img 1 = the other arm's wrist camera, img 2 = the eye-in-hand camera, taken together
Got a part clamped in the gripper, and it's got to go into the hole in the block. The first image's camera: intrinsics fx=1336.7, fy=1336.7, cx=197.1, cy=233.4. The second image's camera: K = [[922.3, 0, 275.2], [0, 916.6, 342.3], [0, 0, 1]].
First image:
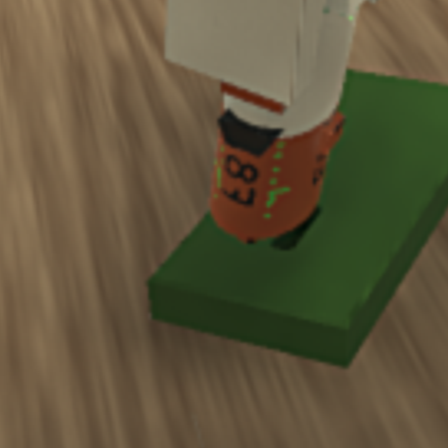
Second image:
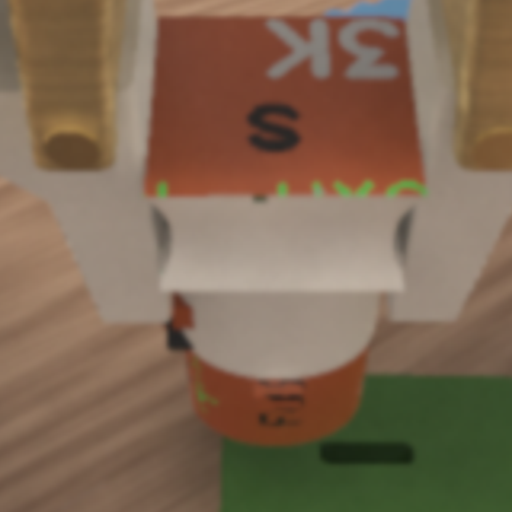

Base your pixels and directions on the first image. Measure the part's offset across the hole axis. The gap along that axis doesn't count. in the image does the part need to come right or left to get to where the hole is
right
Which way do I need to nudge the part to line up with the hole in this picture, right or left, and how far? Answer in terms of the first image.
Right, 6.2 mm
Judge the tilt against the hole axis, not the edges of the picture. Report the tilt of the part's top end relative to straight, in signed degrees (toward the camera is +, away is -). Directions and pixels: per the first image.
+7°
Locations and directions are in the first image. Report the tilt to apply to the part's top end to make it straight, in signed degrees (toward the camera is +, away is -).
-7°
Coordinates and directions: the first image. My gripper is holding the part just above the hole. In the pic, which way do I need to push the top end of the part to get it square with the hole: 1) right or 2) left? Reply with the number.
2
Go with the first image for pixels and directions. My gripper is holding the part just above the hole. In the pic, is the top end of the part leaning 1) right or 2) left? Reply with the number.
1
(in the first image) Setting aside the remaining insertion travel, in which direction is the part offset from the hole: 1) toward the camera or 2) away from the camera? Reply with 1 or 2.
1
